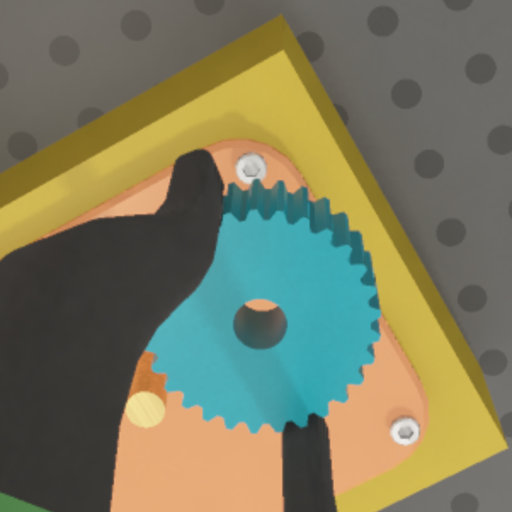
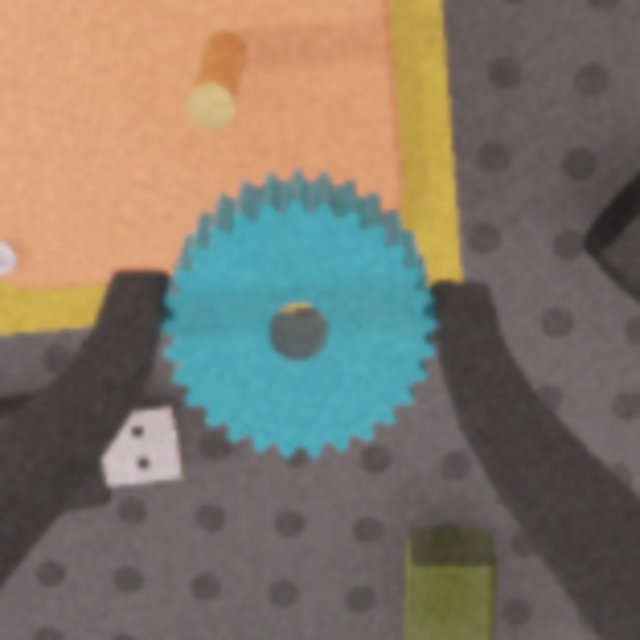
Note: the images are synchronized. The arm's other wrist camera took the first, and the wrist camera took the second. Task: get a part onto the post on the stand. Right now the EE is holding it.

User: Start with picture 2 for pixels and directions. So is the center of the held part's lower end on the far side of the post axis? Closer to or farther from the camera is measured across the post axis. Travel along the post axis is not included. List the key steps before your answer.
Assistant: Picture 2: leading end at (300, 291), post at (210, 107)
Picture 1: leading end at (262, 287), post at (145, 409)
Let g be the gap along the axis, d the offset away from picture 2's camera, and s the offset to the right in picture 2
s ≈ 12.1 mm
In picture 2 it looks 16.9 mm out along the axis: 0.26 g + 0.96 d - 0.13 s = 16.9
In picture 1 it looks -17.6 mm out along the axis: 0.43 g - 0.42 d - 0.79 s = -17.6
Solving: g = 0.1 mm, d = 19.2 mm
So: yes

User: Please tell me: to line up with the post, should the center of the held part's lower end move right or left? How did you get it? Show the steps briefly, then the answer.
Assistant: Leading end at (300, 291), post at (210, 107)
Gap along the axis ≈ 0.3 mm
Pushed straight on, it lands at (300, 290)
Its miss has a component of 111.9 px right
Scale that way ≈ 9.25 px/mm
Offset = 111.9 / 9.25 = 12.1 mm
So: left

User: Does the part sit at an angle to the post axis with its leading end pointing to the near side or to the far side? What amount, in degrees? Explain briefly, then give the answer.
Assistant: If it were straight, the part would be seen about 21° from end-on
It's seen about 20° from end-on
Its tail end leans 21 - 20 = 1° to the near side, so its leading end points to the far side
So: far side, 1 degree
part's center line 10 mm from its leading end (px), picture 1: (260, 316)
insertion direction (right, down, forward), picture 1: [0.03, -0.32, 0.95]
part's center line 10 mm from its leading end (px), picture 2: (298, 324)
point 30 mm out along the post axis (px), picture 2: (188, 191)
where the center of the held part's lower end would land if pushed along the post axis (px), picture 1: (262, 286)
